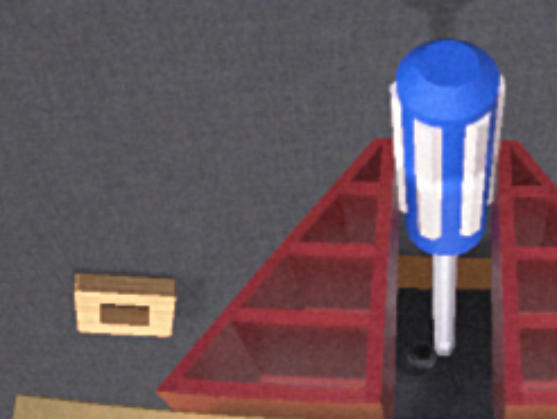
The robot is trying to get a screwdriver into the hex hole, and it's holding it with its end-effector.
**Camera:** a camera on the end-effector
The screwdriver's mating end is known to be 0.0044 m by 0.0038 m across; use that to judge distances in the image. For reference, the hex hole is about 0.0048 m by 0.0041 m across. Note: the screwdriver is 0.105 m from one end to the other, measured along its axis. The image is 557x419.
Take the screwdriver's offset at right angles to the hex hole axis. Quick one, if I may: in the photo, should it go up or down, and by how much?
Down, 1.1 mm

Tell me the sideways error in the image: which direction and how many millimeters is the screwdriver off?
Right, 4.7 mm

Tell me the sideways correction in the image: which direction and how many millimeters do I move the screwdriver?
Left, 4.7 mm

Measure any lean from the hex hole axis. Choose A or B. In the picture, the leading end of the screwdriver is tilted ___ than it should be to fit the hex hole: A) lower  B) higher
B

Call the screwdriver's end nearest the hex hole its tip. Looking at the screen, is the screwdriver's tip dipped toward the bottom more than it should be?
No

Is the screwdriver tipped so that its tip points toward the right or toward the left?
Its tip points toward the right.
